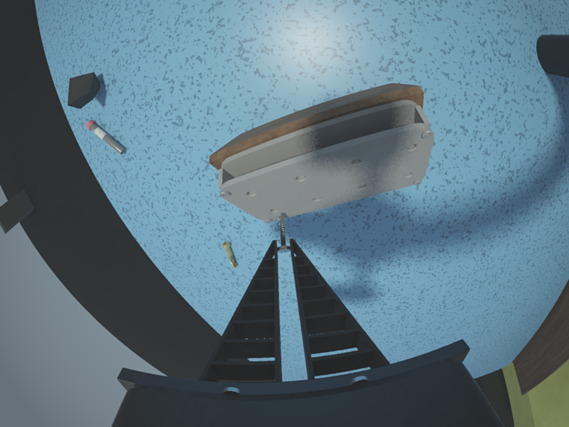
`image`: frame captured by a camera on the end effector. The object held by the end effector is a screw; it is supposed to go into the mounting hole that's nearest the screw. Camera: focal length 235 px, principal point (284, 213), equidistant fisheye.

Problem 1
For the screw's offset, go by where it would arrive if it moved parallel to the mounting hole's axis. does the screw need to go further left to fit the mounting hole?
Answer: yes
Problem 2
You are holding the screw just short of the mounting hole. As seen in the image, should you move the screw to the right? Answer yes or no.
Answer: No
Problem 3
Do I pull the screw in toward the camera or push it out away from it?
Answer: Pull it in toward the camera, 3 mm.
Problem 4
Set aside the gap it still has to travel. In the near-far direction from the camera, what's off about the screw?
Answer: It's too far from the camera.
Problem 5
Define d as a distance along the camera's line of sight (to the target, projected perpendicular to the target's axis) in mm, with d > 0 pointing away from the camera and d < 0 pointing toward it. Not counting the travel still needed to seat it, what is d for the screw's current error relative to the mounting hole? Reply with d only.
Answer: 3
